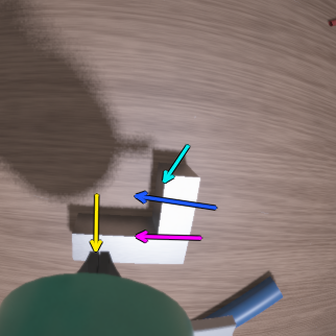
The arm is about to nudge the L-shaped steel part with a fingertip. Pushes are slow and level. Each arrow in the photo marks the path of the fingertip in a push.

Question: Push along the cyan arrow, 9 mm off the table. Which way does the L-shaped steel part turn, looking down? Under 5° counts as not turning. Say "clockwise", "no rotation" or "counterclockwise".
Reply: no rotation
